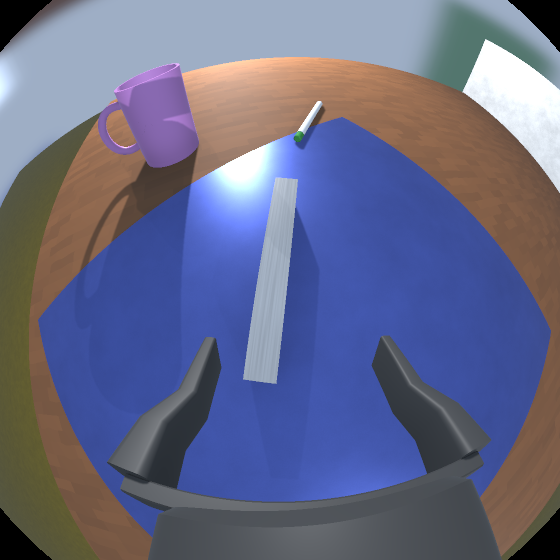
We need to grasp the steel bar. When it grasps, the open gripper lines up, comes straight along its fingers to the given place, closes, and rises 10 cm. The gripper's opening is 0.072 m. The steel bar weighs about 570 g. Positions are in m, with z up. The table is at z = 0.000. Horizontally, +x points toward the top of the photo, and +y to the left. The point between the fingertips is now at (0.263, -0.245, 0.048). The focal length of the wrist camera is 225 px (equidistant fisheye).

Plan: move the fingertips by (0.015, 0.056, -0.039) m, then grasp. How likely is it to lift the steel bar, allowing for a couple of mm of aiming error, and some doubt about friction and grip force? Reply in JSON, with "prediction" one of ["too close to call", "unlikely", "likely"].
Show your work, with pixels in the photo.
Open fingertips: (157, 330) and (261, 336)
Their height above the table: 0.009 m
Way in: a finger hits the steel bar at (267, 381).
Answer: {"prediction": "unlikely"}

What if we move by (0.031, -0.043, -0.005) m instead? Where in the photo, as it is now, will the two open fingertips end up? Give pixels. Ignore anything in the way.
(311, 293) and (428, 292)

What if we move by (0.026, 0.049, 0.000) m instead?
(137, 296) and (270, 299)

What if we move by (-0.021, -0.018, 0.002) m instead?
(257, 402) and (411, 389)

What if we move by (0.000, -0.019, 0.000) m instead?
(262, 355) and (409, 348)

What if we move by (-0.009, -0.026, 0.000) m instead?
(276, 375) and (420, 363)

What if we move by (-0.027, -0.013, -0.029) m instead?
(254, 405) and (377, 398)

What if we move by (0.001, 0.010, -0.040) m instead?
(218, 355) and (334, 356)
